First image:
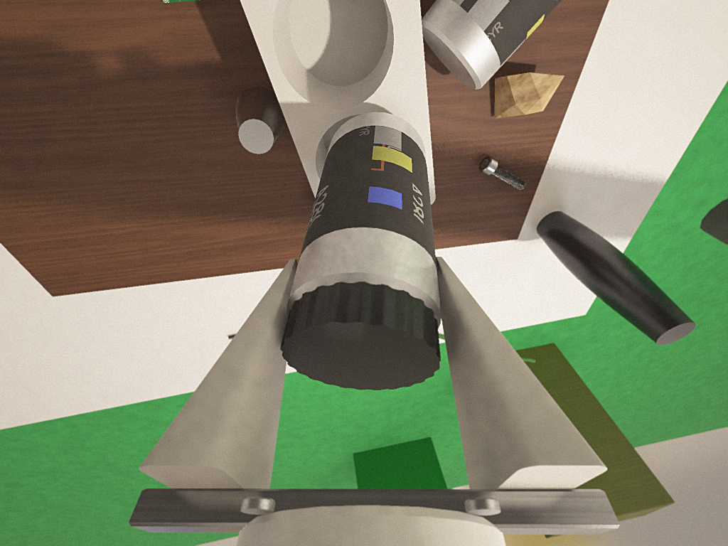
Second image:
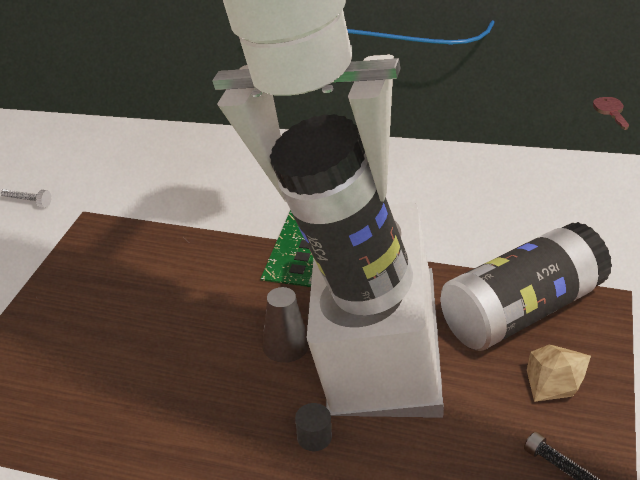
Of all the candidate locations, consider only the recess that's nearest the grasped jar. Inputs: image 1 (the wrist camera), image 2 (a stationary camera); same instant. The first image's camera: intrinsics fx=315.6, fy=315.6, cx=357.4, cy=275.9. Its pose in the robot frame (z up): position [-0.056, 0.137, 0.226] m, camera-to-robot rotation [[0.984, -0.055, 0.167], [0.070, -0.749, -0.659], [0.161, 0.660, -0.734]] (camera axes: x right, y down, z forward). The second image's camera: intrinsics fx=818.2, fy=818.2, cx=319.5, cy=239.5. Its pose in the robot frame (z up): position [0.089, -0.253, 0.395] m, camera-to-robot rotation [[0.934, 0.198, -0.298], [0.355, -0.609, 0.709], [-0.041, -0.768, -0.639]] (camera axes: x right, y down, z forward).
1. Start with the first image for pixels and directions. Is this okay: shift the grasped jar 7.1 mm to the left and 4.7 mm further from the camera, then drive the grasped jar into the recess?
No. Tilt the grasped jar's back end 4.8° to the right and 6.7° nearer to the camera, pivoting on its leading end. Then make that move, and guide it straight in.
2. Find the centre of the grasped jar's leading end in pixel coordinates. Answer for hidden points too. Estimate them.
(376, 159)
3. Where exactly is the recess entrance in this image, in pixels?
(362, 164)
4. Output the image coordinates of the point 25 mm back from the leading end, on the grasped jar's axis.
(373, 190)
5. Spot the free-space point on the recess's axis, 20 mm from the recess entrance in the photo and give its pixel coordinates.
(362, 183)
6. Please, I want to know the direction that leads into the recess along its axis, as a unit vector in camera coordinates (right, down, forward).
[0.01, -0.70, 0.71]
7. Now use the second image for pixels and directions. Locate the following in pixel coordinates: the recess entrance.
(361, 296)
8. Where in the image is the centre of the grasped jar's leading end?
(373, 284)
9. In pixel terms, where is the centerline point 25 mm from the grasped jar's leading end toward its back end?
(360, 255)
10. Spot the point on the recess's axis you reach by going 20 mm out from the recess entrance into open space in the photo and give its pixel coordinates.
(354, 271)
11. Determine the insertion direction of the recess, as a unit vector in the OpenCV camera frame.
[0.21, 0.76, 0.62]
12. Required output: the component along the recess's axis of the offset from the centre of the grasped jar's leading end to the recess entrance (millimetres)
5.3
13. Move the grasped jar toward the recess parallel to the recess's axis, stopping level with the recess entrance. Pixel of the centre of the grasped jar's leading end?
(374, 290)
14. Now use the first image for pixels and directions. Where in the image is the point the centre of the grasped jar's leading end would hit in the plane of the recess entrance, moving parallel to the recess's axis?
(376, 155)
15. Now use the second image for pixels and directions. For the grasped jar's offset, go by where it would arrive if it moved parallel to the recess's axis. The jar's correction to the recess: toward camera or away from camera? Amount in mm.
Toward camera, 2.0 mm.
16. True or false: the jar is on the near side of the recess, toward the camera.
False
